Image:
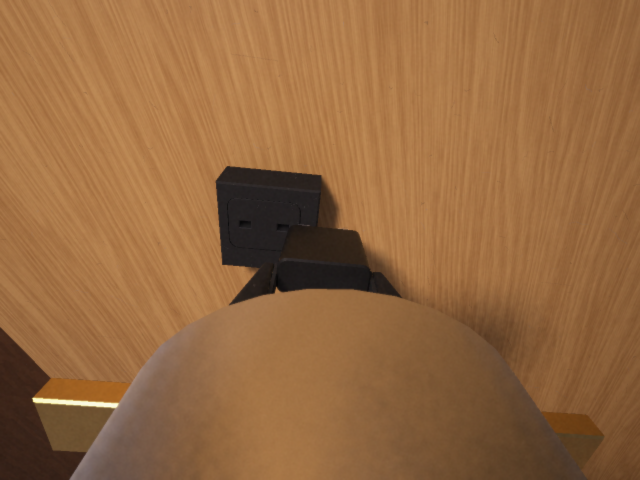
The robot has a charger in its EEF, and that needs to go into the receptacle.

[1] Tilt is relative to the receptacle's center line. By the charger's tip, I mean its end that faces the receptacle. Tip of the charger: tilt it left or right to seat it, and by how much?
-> Left by 1.9°

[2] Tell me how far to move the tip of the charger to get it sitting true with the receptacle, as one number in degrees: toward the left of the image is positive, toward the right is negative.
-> 1.9°

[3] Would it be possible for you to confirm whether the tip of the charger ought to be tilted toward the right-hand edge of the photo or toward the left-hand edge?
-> It ought to be tilted toward the left-hand edge.

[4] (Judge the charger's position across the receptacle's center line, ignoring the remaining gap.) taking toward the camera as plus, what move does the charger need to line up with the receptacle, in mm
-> -7.1 mm

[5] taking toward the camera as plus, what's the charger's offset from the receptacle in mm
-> +7.1 mm

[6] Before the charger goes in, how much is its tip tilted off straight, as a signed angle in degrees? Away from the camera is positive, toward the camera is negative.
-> +11.1°

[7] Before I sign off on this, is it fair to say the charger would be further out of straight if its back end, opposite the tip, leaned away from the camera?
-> No

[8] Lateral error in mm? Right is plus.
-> 33.8 mm

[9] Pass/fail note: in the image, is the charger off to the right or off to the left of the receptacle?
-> Off to the right
